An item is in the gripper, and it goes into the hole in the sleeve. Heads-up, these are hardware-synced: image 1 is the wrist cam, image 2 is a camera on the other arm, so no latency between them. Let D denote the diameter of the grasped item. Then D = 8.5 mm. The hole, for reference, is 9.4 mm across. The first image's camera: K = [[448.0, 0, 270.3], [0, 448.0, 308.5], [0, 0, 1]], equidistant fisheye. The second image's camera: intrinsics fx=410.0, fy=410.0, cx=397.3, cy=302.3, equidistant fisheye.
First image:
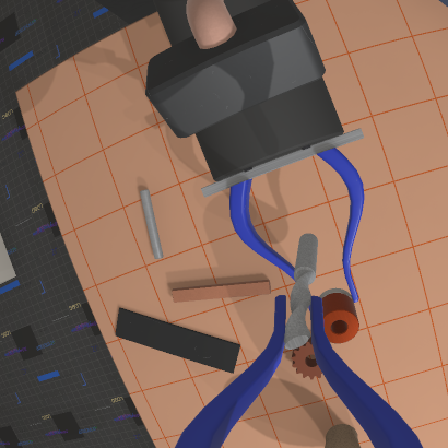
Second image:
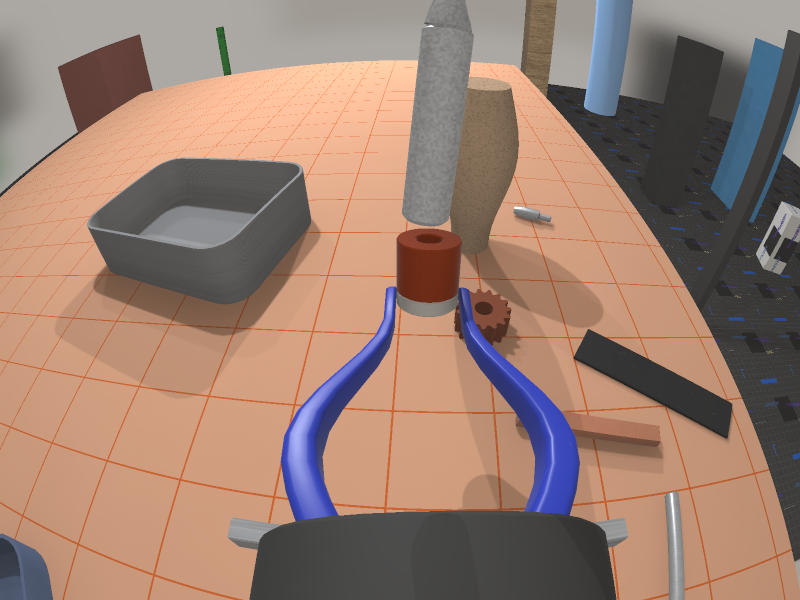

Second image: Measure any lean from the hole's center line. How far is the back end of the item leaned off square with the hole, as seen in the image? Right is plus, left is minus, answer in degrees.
5.5°
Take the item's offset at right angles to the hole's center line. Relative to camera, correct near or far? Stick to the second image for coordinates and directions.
Far
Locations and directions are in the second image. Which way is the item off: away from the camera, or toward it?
toward
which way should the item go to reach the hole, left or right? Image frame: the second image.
right
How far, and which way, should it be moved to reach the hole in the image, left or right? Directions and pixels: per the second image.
1.2 mm right
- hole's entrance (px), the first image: (339, 327)
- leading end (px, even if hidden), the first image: (308, 240)
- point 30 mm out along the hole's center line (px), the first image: (344, 359)
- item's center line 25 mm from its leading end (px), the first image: (305, 266)
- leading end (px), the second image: (424, 219)
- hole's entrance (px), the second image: (429, 238)
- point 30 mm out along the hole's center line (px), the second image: (431, 155)
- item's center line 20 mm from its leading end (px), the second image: (438, 108)
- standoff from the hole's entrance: 2.85 cm
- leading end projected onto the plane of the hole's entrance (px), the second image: (420, 350)
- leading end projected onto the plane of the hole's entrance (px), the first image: (306, 219)
